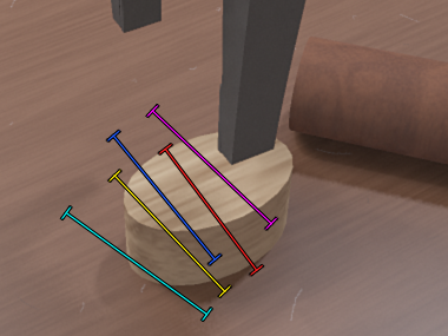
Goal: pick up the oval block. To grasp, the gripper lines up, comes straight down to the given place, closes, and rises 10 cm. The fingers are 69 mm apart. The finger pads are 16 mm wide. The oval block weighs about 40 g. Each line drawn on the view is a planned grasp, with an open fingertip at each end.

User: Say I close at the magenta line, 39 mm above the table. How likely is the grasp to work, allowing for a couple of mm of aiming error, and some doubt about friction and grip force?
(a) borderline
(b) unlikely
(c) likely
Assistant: b
